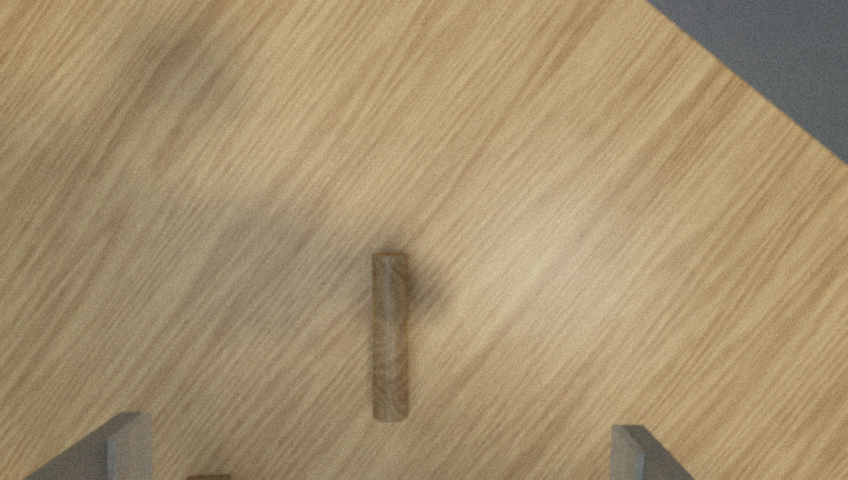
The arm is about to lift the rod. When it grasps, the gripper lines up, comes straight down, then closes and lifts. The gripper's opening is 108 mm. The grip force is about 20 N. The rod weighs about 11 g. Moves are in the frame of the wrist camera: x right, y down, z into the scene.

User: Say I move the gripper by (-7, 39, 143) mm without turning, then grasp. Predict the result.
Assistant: It's held firmly, and lifts cleanly.

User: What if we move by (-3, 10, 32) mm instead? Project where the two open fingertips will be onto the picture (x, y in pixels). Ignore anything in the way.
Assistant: (195, 440) and (563, 450)

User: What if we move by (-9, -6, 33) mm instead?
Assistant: (177, 385) and (542, 394)

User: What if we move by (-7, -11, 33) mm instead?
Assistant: (182, 370) and (547, 379)
